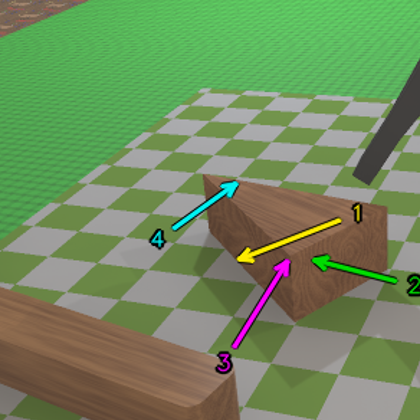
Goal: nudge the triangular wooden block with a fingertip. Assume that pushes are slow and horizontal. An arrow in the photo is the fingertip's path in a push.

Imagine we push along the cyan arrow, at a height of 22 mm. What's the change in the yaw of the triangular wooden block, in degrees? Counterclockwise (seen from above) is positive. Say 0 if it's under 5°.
-26
